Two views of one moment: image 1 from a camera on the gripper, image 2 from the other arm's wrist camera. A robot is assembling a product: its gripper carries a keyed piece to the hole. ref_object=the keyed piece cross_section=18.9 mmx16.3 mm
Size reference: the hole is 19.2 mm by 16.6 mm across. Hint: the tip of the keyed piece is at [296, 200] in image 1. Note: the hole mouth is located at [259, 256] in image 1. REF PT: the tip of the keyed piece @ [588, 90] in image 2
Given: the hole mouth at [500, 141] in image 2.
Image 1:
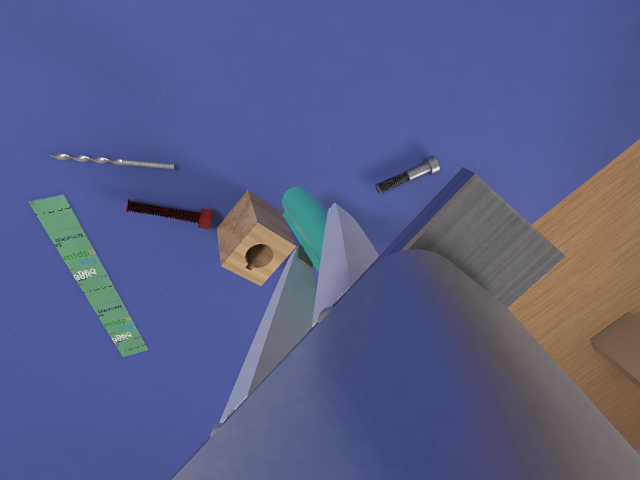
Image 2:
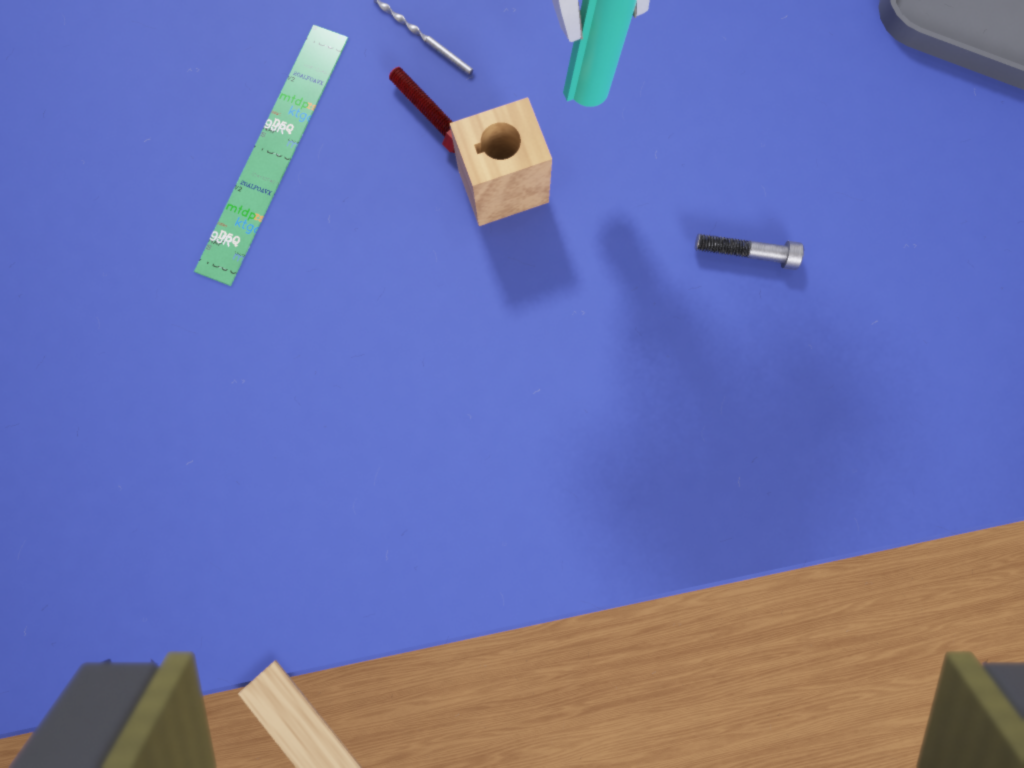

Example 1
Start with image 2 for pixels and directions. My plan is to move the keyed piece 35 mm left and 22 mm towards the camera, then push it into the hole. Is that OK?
Not yet. Swing the keyed piece's rear end 4° left and 3° towards the camera, pivoting on its tip. Turn it 3° clockwise, as seen from its rear end. Then make that move, and push it straight in.
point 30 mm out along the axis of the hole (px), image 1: [268, 287]
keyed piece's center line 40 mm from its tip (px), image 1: [320, 230]
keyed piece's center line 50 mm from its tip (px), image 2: [610, 7]
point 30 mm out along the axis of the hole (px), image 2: [498, 103]
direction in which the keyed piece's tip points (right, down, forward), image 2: [-0.07, 0.23, 0.97]
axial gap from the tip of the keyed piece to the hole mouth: 3 mm
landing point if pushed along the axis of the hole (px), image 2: [587, 94]
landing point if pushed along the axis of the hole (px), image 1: [294, 197]
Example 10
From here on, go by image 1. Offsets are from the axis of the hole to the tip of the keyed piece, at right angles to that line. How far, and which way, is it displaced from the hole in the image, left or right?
31 mm right
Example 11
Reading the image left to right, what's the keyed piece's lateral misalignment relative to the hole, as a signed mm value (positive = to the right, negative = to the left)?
+31 mm
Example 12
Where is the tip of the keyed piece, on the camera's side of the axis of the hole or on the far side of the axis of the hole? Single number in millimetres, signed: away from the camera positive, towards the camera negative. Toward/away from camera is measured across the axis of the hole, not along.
-28
